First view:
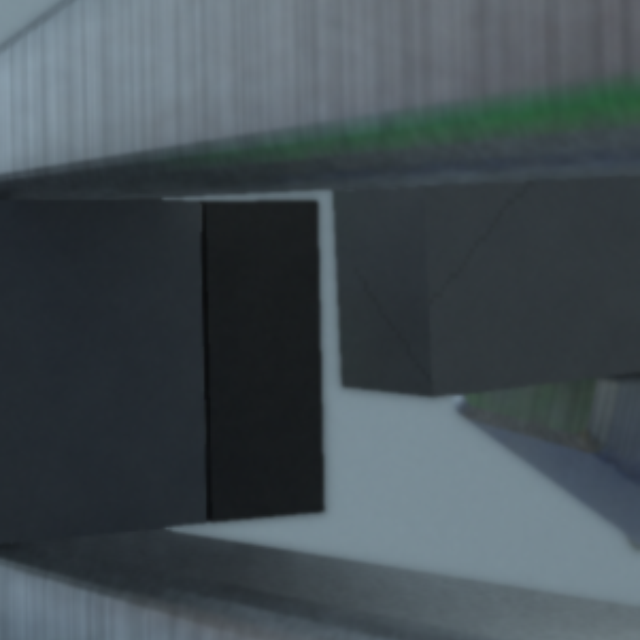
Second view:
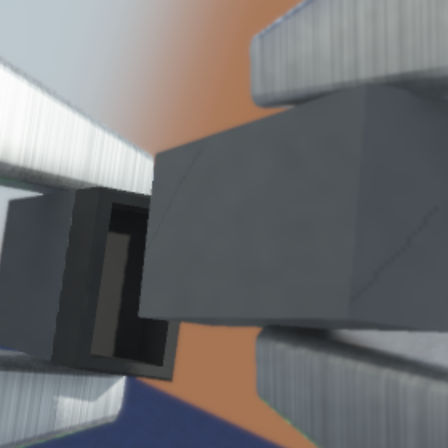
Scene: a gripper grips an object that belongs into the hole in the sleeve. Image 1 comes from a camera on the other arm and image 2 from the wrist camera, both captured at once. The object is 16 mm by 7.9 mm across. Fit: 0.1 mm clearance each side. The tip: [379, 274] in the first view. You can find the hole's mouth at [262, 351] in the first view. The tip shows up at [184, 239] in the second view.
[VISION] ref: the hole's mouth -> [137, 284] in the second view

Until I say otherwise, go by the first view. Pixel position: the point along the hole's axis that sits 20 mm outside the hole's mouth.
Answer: [491, 341]
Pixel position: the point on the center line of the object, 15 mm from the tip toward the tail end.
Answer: [541, 259]
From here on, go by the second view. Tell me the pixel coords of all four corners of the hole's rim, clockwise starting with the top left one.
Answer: [112, 202], [183, 214], [162, 366], [90, 356]
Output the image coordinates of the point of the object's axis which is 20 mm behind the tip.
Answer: [275, 226]
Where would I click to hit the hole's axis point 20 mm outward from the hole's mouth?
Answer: [212, 291]
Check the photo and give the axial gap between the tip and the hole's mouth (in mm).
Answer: 10
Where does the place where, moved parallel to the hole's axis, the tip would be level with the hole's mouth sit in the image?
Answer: [147, 240]
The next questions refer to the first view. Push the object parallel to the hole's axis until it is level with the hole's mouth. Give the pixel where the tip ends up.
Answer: [256, 277]
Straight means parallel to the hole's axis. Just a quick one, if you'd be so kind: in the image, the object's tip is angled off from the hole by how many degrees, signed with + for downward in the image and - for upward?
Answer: +3°
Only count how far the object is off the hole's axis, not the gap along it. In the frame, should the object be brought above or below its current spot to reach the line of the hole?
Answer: Below
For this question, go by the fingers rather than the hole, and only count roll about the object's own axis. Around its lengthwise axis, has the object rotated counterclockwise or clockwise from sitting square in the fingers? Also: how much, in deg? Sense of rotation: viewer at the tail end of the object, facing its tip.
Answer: 10° clockwise
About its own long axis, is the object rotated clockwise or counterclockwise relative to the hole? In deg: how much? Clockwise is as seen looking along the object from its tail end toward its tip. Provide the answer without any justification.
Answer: 1° counterclockwise
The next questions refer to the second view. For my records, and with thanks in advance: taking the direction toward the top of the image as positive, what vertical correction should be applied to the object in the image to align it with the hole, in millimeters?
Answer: -5 mm
